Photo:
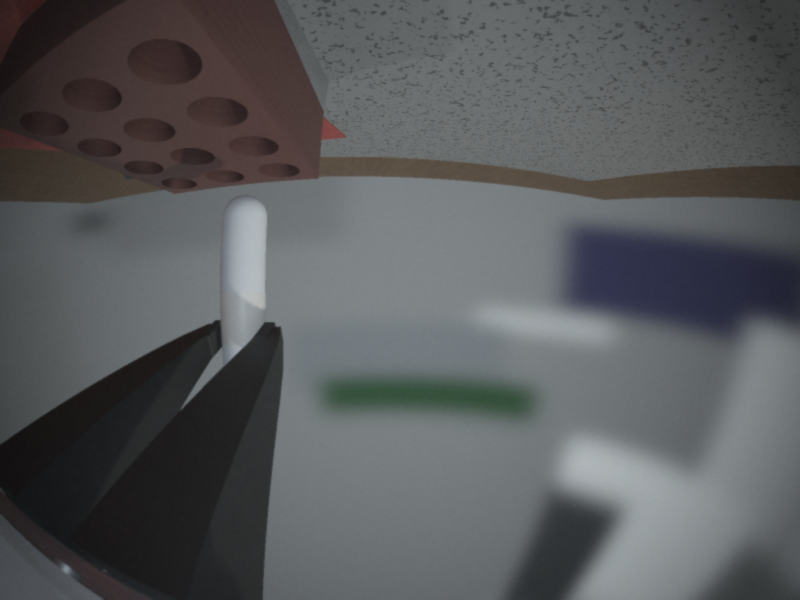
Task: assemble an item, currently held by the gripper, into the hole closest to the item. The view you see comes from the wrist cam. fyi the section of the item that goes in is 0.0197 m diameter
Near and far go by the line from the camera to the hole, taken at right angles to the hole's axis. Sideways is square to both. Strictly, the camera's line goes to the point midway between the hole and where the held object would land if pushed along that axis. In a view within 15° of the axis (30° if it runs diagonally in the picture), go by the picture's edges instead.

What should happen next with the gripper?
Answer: It's lined up and straight, so guide it straight in.
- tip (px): [246, 196]
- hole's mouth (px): [253, 146]
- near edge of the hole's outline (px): [255, 136]
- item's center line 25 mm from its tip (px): [243, 253]
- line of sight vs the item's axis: 75°
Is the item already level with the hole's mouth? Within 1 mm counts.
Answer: no
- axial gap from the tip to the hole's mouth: 23.2 mm
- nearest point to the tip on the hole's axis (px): [248, 196]
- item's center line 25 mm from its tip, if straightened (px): [242, 253]
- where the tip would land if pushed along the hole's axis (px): [251, 146]
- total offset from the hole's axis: 0.9 mm
